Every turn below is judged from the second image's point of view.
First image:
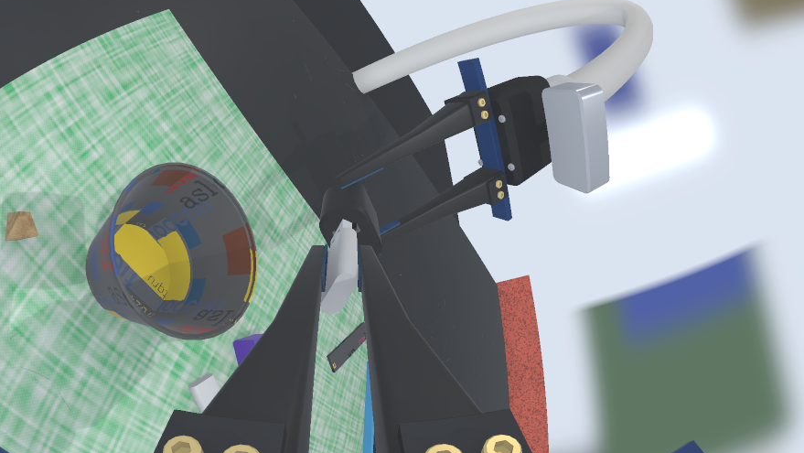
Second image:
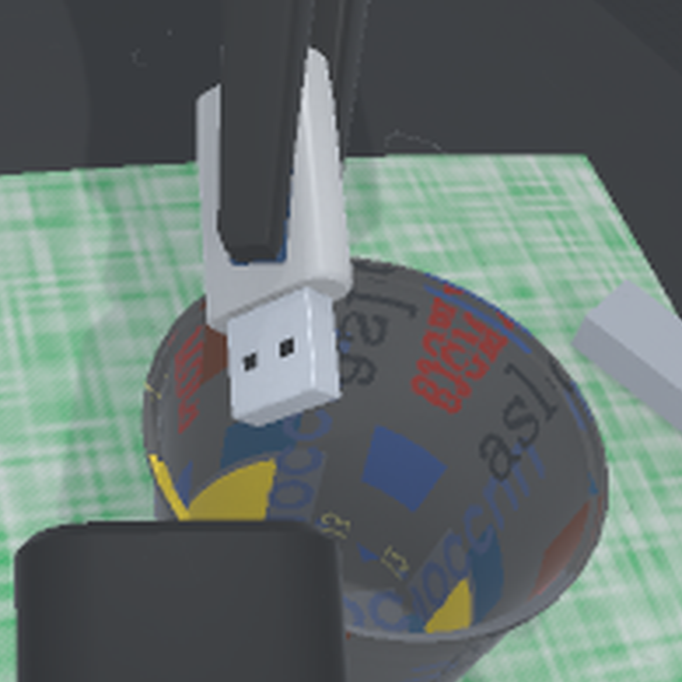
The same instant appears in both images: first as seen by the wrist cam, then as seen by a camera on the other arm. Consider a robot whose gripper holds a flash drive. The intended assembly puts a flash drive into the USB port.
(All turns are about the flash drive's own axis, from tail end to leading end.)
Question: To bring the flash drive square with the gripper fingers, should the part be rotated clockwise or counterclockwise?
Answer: clockwise
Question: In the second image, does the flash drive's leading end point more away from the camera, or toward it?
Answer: toward
